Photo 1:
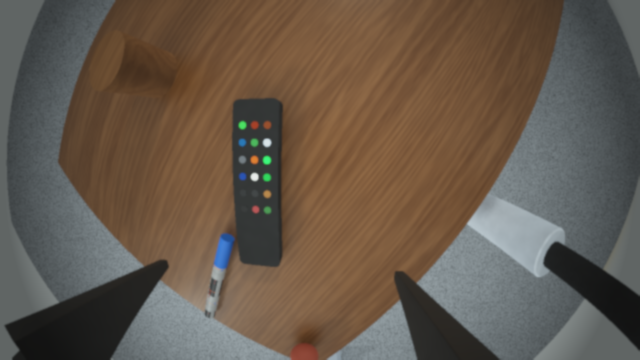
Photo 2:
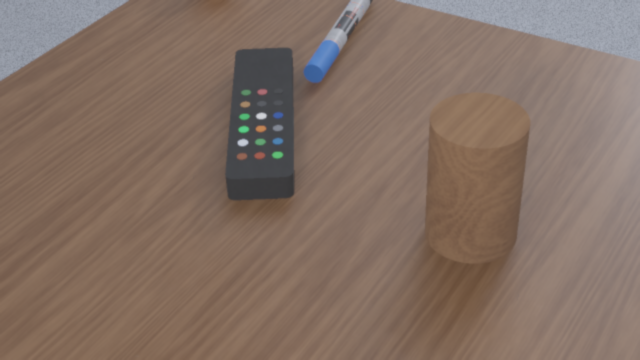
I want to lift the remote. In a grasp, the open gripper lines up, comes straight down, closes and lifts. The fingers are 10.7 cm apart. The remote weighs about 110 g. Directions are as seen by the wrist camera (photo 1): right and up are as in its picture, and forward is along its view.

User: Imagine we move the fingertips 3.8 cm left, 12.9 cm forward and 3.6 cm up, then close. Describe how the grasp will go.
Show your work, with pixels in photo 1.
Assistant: Open fingertips: [210, 184] and [313, 184]
Their height above the table: 1.0 cm
Way in: clear.
The fingers overlap it by 0.8 cm from their tips.
Width at the pads: 4.4 cm
Once gripped, the pads press on it head-on.
Weight: about 110 g
Center of mass: [257, 187], 0.3 cm horizontally from the middle of where it's gripped
The pads can hold that.
Answer: It's held firmly, and lifts cleanly.

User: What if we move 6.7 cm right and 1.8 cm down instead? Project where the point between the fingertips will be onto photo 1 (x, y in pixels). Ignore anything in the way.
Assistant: [416, 304]

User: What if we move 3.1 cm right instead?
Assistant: [341, 277]

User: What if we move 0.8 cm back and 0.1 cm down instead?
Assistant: [265, 286]

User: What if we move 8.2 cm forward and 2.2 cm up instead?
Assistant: [291, 205]

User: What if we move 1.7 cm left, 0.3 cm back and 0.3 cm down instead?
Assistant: [230, 282]

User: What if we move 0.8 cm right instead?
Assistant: [288, 277]

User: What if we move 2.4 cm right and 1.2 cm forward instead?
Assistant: [324, 267]

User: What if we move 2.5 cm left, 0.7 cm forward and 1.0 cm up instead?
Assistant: [220, 246]
